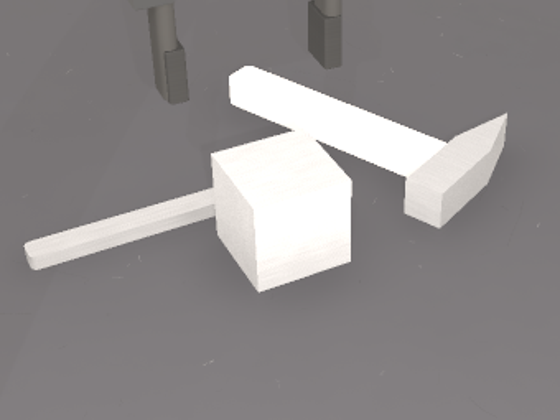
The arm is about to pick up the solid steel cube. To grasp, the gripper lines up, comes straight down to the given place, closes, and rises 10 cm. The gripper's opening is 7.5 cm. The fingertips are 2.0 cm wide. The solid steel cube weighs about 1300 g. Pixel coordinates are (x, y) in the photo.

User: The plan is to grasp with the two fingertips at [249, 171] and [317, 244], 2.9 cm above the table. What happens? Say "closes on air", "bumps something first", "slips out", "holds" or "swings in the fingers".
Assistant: holds
